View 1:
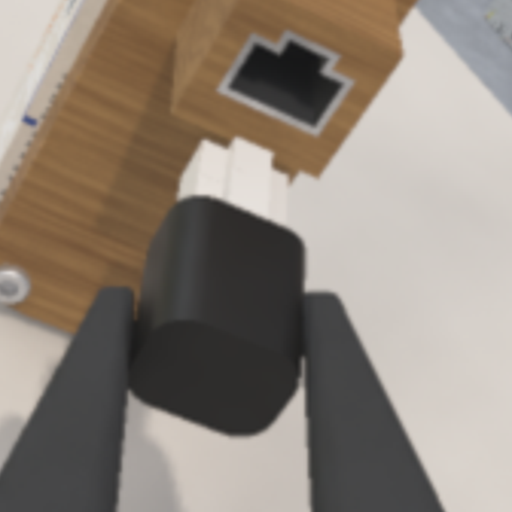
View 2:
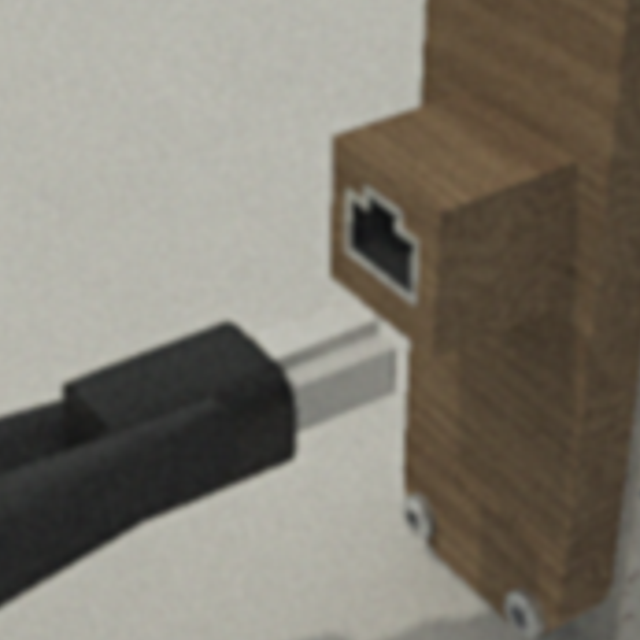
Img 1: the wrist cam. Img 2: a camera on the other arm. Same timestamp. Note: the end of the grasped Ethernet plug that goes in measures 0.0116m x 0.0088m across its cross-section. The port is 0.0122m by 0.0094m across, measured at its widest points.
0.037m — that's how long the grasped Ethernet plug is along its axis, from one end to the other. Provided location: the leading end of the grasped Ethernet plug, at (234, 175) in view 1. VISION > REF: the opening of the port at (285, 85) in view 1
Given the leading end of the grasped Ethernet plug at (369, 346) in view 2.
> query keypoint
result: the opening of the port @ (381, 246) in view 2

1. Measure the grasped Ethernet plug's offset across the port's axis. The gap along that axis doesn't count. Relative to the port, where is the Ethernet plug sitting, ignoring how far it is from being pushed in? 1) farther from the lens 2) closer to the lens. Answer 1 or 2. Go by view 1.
1
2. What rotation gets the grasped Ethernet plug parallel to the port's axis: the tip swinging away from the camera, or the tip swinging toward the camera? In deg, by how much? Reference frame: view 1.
0°
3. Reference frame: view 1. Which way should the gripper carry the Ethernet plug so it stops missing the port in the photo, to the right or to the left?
It should carry it to the right.
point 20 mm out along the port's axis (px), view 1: (289, 183)
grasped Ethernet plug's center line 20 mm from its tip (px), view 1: (223, 279)
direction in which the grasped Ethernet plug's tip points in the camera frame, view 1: [0.09, -0.63, 0.77]
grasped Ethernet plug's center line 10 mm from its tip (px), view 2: (298, 374)
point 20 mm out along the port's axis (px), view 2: (237, 300)
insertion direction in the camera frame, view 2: [0.83, -0.29, 0.48]
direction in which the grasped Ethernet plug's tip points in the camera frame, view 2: [0.85, -0.29, 0.43]
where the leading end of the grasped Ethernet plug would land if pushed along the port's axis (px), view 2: (379, 342)
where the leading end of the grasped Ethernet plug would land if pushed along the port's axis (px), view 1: (234, 168)
